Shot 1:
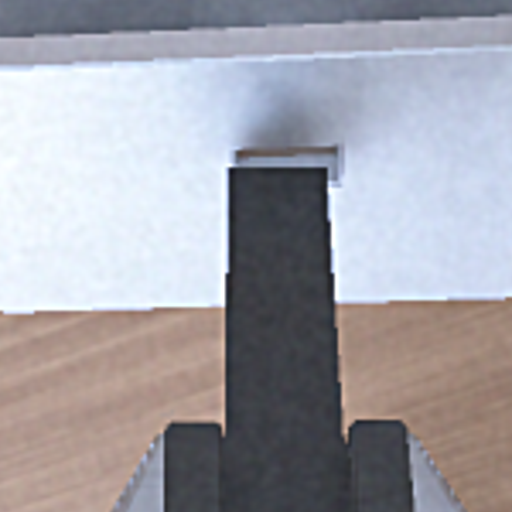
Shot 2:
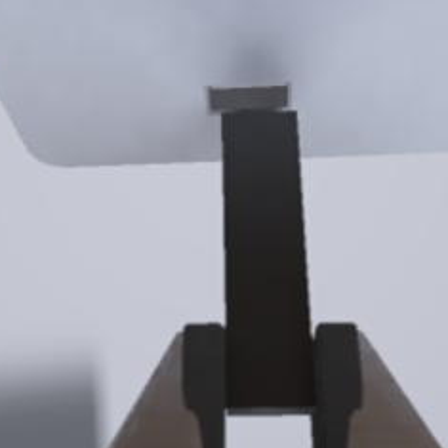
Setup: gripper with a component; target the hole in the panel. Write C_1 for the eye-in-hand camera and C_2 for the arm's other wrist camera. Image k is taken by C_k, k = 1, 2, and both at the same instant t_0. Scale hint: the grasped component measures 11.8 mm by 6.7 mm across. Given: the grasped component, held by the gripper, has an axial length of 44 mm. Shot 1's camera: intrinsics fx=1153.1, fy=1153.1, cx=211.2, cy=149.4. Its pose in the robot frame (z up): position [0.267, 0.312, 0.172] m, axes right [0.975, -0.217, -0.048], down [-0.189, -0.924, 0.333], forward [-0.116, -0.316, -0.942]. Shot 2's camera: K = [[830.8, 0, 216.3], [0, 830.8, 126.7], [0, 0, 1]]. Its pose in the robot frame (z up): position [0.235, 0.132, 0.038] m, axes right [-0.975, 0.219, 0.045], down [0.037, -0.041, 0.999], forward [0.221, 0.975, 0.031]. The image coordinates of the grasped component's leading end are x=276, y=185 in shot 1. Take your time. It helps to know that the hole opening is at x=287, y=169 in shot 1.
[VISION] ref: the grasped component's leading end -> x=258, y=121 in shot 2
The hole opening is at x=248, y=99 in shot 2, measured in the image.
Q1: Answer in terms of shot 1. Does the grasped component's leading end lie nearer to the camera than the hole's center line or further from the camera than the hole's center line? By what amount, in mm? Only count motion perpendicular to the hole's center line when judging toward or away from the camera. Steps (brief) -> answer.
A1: Shot 1: tip at x=276, y=185, hole at x=287, y=169
Shot 2: tip at x=258, y=121, hole at x=248, y=99
Let g be the gap along the axis, d the offset away from shot 1's camera, and s the offset to the right in shot 1
s ≈ -1.5 mm
In shot 1 it looks 1.9 mm out along the axis: 0.8 g + 0.59 d = 1.9
In shot 2 it looks 3.7 mm out along the axis: 0.84 g - 0.55 d + 0.01 s = 3.7
Solving: g = 3.5 mm, d = -1.5 mm
So: nearer, 1.5 mm
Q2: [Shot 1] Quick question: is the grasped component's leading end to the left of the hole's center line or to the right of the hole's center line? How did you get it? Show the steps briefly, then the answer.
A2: Tip at x=276, y=185, hole at x=287, y=169
Gap along the axis ≈ 3.4 mm
Pushed straight in, it lands at x=275, y=162
Its miss has a component of 12.0 px to the left
Scale that way ≈ 8.12 px/mm
Offset = 12.0 / 8.12 = 1.5 mm
So: left
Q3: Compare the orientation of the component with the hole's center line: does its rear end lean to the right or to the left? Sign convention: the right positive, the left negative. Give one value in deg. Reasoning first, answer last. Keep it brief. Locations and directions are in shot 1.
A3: Tip at x=276, y=185
30 mm back along its center line: x=282, y=408
If it were straight, that would be at x=283, y=416
The difference has a component of 1.1 px to the left
At about 9.57 px/mm, that's 1.1 / 9.57 = 0.1 mm
Its rear end leans asin(0.1 / 30) = 0° that way
So: 0
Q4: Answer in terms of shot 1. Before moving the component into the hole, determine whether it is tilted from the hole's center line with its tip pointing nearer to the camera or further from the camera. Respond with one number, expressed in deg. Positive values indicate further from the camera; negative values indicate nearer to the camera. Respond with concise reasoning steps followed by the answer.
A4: If it were straight, the component would be seen about 54° from end-on
It's seen about 51° from end-on
Its rear end leans 54 - 51 = 3° nearer to the camera, so its tip points further from the camera
So: 3
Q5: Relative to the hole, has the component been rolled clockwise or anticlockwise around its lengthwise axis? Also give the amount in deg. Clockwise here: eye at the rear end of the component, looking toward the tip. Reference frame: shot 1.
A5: clockwise, 3 deg
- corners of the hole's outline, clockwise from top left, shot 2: x=206, y=87, x=288, y=83, x=288, y=110, x=210, y=113
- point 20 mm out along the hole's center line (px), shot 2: x=251, y=212
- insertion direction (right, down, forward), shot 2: [-0.01, -0.85, 0.52]
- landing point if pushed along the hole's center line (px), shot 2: x=257, y=103
